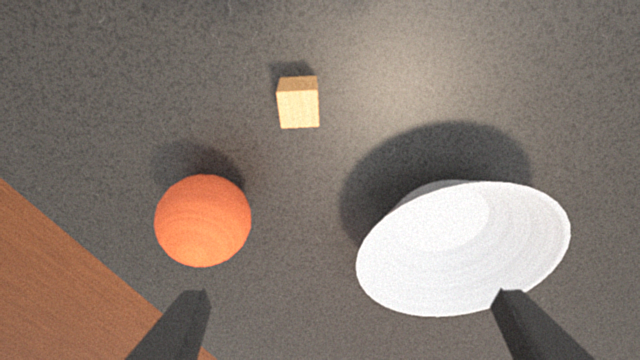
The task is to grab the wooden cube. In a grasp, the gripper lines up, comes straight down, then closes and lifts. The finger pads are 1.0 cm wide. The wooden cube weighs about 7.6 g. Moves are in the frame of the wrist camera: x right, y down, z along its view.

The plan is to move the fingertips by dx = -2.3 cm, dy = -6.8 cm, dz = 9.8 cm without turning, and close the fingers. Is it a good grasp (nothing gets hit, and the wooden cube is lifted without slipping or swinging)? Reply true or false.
false
